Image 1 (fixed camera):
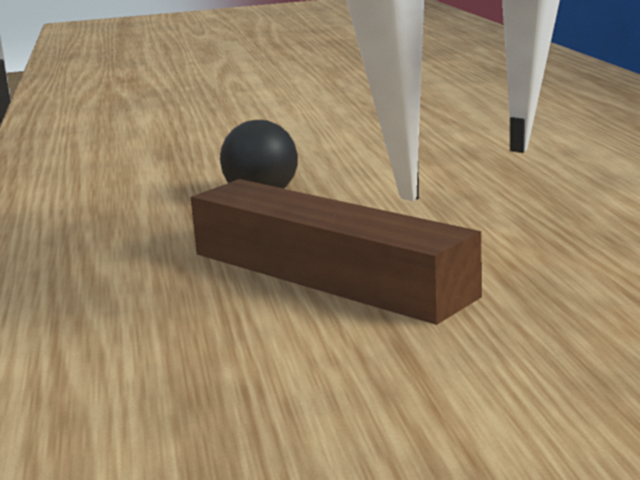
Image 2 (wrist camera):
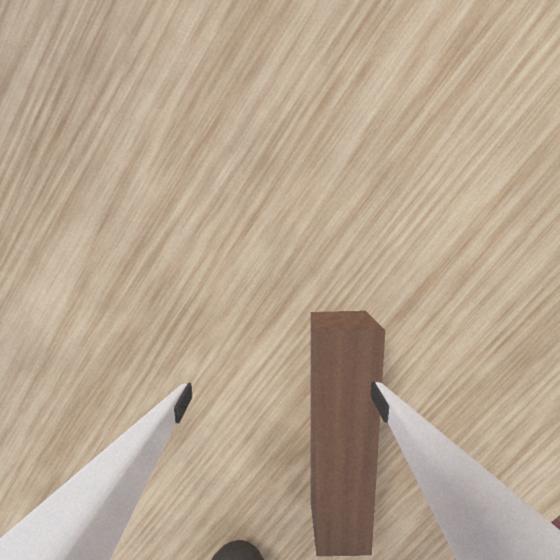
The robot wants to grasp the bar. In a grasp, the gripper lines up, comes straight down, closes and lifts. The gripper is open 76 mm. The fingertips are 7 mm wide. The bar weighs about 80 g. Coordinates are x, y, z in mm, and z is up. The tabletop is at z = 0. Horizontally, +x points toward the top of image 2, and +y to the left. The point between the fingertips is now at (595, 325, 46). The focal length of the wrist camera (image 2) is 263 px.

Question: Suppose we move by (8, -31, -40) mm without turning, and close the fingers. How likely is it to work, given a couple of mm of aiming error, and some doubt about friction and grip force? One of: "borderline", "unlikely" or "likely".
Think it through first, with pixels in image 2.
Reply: Open fingertips: (268, 333) and (402, 332)
Their height above the table: 6 mm
Way in: clear.
The fingers overlap it by 24 mm from their tips.
Width at the pads: 32 mm
Once gripped, the pads press on it head-on.
Weight: about 80 g
Center of mass: (341, 433), 59 mm horizontally from the middle of where it's gripped
The pads can hold that.
Answer: likely

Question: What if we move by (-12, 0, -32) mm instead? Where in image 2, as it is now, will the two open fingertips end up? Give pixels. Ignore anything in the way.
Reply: (212, 372) and (349, 372)

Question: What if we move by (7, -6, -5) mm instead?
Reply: (209, 368) and (381, 367)

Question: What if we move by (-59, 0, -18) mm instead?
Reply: (211, 465) and (351, 464)
